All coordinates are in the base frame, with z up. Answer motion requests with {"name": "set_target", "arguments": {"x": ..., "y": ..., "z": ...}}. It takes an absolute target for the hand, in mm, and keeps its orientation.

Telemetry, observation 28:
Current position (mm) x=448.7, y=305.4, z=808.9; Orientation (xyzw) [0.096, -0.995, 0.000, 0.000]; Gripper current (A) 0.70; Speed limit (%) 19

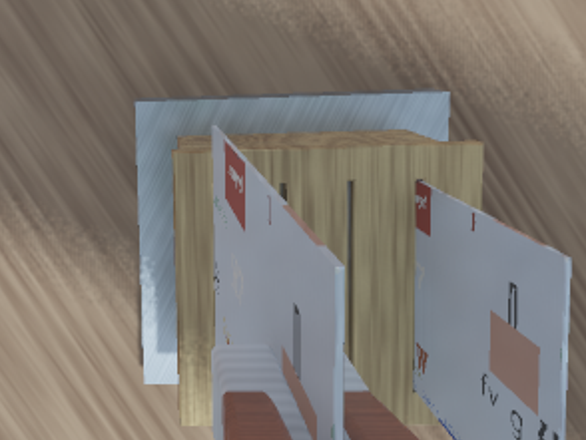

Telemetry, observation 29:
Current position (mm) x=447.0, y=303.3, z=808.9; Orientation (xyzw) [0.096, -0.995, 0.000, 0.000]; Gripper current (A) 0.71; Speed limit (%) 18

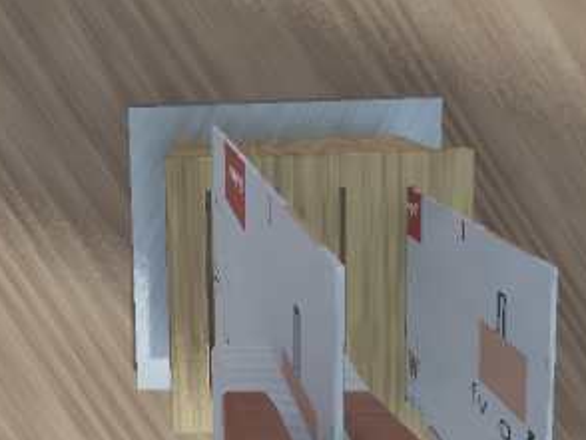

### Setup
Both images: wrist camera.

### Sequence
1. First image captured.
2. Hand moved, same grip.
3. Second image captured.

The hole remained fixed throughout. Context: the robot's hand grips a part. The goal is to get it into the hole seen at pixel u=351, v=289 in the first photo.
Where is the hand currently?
x=447.0, y=303.3, z=808.9

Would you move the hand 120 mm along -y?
{"name": "set_target", "arguments": {"x": 447.0, "y": 183.3, "z": 808.9}}

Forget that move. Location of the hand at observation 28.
x=448.7, y=305.4, z=808.9
